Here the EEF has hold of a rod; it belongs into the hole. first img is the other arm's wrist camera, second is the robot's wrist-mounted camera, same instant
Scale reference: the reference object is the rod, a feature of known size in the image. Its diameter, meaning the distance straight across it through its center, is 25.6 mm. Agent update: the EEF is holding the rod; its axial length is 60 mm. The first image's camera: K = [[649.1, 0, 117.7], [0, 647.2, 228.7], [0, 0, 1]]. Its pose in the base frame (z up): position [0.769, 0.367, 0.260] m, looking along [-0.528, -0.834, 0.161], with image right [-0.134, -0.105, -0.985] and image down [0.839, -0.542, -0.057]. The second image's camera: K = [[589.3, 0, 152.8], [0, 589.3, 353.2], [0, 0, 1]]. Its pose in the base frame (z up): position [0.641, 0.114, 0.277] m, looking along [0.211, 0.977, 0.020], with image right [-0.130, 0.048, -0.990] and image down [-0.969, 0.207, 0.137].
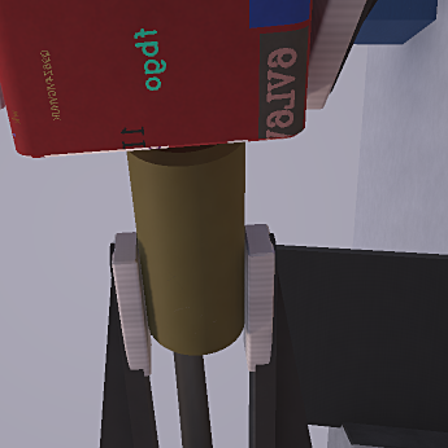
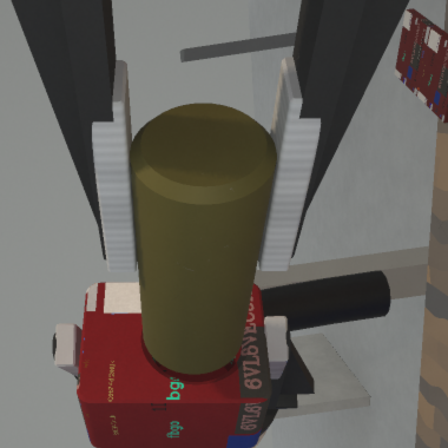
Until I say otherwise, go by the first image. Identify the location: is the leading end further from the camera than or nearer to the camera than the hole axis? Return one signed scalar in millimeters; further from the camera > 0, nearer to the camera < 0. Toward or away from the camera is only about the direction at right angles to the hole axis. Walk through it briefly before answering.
The first image: leading end at (183, 126), hole at (187, 97)
The second image: leading end at (192, 335), hole at (195, 337)
Let g be the gap along the axis, d the offset away from the first image's camera, and s the offset to the right in the first image
s ≈ -1.1 mm
In the first image it looks 5.9 mm out along the axis: 0.91 g - 0.41 d = 5.9
In the second image it looks 0.7 mm out along the axis: 0.57 g - 0.82 d + 0.07 s = 0.7
Solving: g = 8.8 mm, d = 5.2 mm
=> 5.2
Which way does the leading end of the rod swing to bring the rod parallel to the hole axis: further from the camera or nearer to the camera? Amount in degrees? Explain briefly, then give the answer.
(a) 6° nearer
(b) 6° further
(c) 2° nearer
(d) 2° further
Leading end at (183, 126)
50 mm back along its center line: (194, 297)
If it were straight, that would be at (194, 301)
The difference has a component of 3.9 px further from the camera
At about 2.6 px/mm, that's 3.9 / 2.6 = 1.5 mm
Its back end leans asin(1.5 / 50) = 2° that way, so its leading end points nearer to the camera
=> d
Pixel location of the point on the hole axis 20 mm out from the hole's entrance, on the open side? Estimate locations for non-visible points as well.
(192, 183)
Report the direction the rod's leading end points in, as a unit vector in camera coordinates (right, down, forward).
[-0.12, -0.79, -0.60]
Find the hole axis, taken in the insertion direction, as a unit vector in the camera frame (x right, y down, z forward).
[-0.11, -0.81, -0.58]
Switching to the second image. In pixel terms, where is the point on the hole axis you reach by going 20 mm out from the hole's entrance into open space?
(197, 291)
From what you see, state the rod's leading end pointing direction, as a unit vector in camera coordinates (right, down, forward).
[0.03, 0.53, 0.85]
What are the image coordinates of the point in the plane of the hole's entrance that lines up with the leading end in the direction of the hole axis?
(191, 354)
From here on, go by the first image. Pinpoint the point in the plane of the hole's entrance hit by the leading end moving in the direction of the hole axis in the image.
(181, 87)
